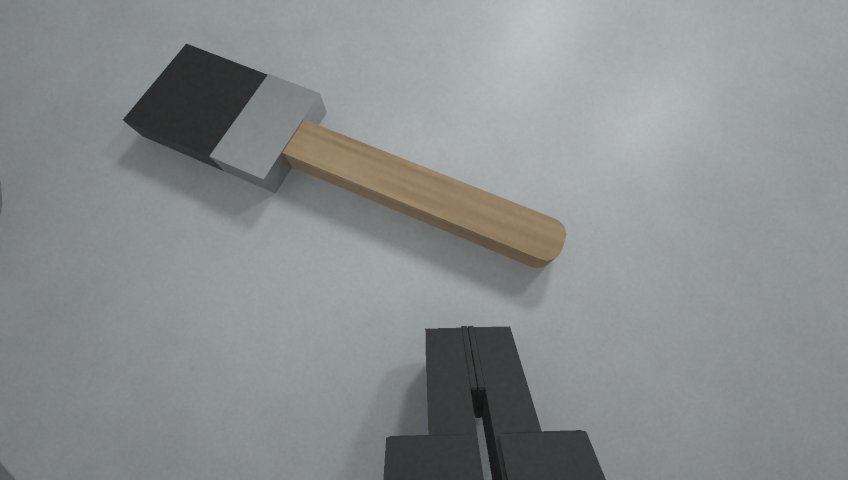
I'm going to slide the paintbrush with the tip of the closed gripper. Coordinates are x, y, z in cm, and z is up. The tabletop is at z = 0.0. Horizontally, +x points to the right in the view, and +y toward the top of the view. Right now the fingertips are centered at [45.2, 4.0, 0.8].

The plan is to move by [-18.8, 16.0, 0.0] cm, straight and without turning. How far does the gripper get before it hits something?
About 9.1 cm
